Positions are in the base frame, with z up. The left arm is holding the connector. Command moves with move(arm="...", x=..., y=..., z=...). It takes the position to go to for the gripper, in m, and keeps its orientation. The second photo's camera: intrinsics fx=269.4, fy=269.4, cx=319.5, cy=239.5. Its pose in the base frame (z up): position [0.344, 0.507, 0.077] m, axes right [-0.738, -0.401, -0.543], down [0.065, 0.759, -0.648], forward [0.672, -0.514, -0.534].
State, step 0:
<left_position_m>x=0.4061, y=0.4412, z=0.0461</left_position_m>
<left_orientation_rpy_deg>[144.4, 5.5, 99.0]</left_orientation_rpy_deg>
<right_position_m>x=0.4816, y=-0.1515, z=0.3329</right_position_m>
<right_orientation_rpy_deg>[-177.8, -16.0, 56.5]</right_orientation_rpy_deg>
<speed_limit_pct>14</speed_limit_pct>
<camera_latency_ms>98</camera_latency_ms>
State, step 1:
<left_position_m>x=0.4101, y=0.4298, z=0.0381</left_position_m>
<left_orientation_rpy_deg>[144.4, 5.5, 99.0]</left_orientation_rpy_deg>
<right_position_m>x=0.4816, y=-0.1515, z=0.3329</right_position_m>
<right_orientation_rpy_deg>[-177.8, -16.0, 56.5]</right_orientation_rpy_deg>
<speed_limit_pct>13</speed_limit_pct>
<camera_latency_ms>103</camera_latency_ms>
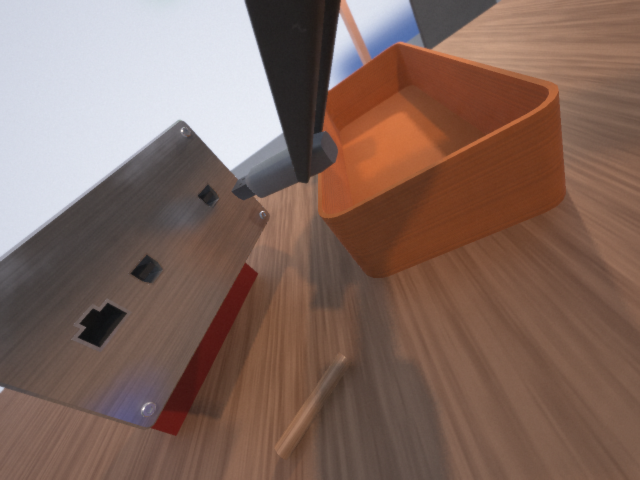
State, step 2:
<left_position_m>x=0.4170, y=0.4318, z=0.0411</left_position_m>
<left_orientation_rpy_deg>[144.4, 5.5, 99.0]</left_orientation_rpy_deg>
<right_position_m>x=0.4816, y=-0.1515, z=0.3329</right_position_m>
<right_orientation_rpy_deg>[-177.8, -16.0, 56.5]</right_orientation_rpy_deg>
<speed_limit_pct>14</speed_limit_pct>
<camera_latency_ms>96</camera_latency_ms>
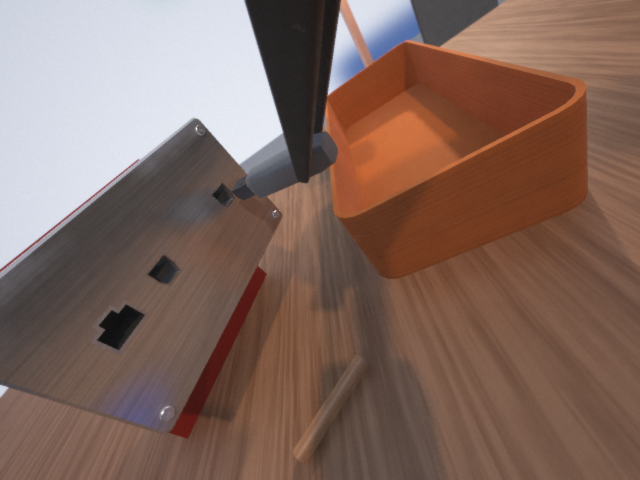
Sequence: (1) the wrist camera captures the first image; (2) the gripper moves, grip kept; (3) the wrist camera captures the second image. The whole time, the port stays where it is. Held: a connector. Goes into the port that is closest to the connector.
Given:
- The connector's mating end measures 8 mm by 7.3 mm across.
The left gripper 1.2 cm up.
move(arm="left", x=0.4170, y=0.4318, z=0.0531)
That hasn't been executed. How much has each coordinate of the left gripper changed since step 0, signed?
x=0.0109, y=-0.0094, z=-0.0050
